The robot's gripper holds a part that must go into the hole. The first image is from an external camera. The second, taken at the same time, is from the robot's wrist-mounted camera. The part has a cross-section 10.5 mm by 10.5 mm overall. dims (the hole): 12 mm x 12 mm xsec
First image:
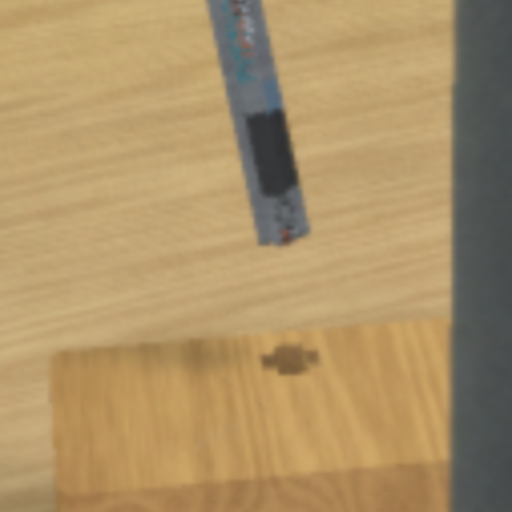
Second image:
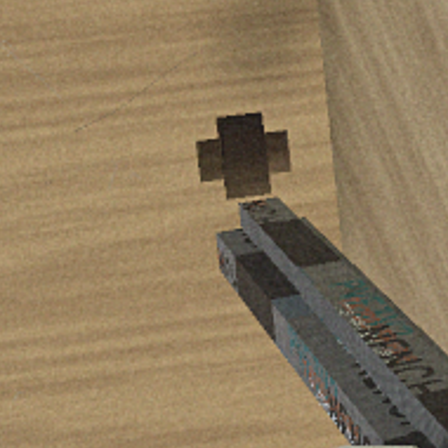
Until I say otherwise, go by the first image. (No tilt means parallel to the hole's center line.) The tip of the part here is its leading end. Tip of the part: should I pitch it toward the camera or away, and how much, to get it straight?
Away, 10.9°

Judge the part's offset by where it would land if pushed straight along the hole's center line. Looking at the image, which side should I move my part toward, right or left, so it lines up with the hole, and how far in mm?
Right, 0.9 mm

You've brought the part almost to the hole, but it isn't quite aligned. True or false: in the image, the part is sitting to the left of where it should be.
True

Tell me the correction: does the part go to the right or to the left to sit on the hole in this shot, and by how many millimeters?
To the right, 0.9 millimeters

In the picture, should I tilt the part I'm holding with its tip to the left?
Yes

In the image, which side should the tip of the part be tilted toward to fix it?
Left

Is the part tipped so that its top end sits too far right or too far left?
left

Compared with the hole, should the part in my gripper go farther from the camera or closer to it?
It should go closer to the camera.
